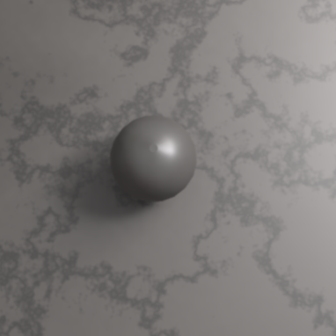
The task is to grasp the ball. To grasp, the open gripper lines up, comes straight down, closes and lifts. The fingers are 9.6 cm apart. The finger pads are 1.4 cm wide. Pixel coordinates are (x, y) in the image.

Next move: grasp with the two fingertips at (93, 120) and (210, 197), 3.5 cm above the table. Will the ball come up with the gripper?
Yes.
